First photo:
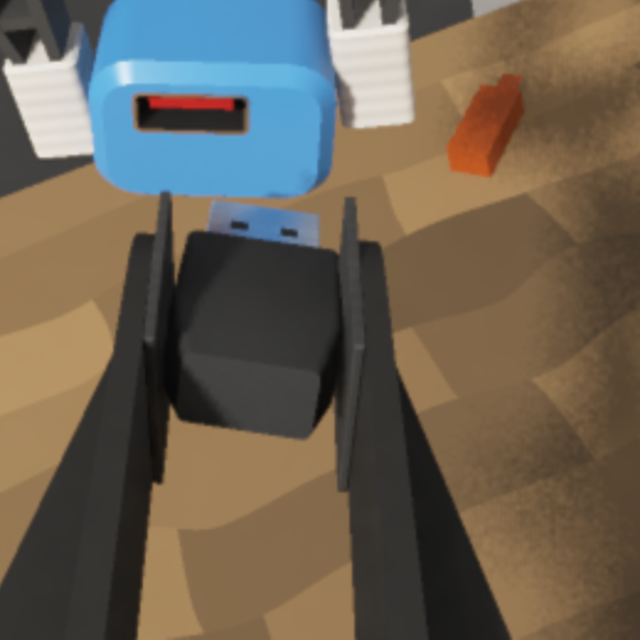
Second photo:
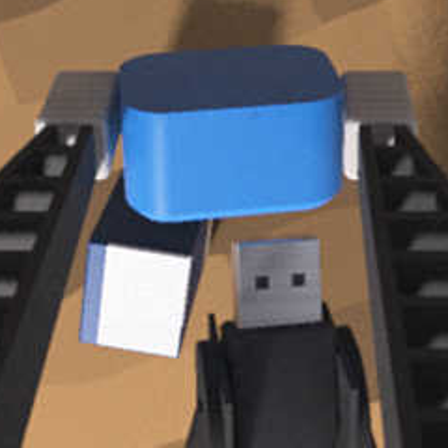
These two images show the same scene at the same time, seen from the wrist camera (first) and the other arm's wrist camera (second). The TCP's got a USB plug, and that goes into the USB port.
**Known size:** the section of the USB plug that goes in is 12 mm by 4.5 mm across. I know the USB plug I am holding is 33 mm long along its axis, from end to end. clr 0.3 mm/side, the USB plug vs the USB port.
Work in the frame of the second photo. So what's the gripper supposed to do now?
Tilt the USB plug's back end 20.3° to the far side, pivoting on its tip. Roll it 5.6° counterclockwise, as seen from its back end. Move the USB plug 7.7 mm left and 8.0 mm to the near side. Then slide it straight in.
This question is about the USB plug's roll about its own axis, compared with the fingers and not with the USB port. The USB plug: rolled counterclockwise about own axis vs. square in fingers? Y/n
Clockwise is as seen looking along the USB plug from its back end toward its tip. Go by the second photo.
no
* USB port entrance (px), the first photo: (190, 113)
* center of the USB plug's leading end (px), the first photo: (263, 224)
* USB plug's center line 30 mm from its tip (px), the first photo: (248, 378)
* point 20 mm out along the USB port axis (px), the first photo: (177, 242)
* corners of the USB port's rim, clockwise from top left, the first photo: (135, 95), (245, 98), (245, 131), (137, 128)
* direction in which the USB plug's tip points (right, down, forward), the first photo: [0.09, -0.30, 0.95]
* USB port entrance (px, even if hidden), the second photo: (218, 201)
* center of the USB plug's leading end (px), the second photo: (275, 238)
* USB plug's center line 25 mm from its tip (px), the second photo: (280, 415)
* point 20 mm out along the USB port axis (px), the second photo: (222, 330)
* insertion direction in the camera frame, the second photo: [-0.01, -0.95, -0.32]
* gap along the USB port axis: 10.4 mm
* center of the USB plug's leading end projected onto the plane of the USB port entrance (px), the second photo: (274, 172)
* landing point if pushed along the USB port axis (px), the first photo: (265, 160)
